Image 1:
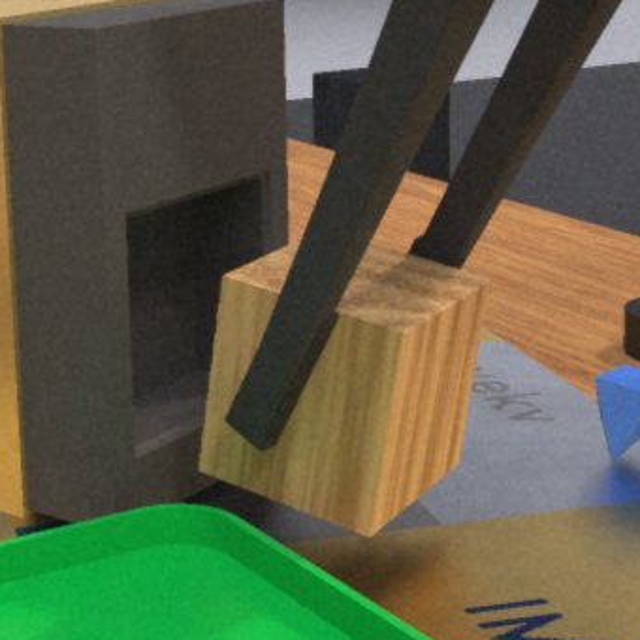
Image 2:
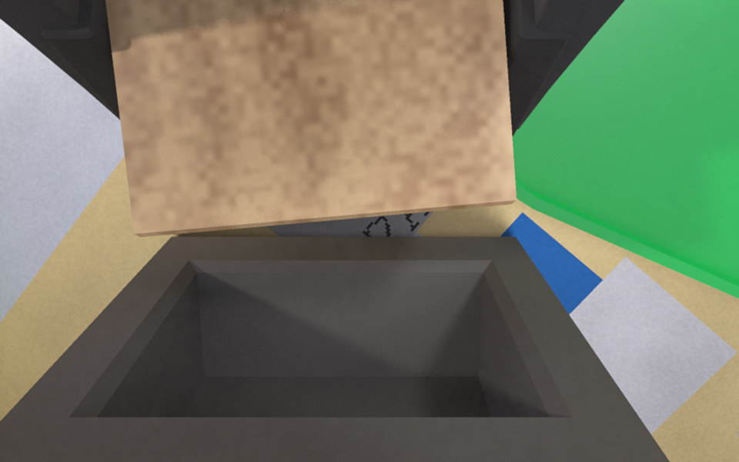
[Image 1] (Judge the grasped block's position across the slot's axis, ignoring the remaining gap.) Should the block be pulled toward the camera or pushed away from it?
pulled
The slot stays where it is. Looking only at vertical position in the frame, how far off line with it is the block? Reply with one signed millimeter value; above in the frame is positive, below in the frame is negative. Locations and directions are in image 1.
-6.8 mm
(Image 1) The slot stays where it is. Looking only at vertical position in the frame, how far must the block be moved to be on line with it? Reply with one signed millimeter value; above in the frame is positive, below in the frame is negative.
+6.8 mm
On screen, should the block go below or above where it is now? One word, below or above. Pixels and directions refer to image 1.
above
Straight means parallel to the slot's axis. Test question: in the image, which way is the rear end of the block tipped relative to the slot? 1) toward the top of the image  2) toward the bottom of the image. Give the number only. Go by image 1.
2
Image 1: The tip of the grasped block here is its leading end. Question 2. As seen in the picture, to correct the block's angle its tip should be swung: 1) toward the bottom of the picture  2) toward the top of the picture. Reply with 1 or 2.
1
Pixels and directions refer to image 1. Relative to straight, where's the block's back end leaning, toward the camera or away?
It's leaning away from the camera.
